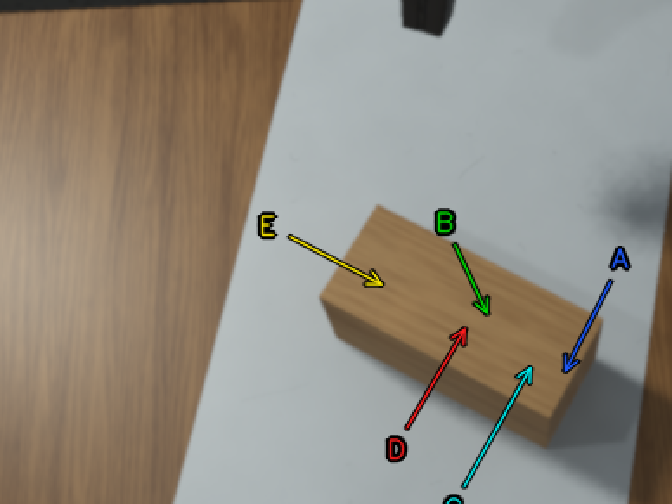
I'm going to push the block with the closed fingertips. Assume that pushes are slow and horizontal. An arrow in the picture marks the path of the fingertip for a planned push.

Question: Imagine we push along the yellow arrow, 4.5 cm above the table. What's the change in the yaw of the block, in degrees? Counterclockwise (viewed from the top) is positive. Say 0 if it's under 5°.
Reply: 0
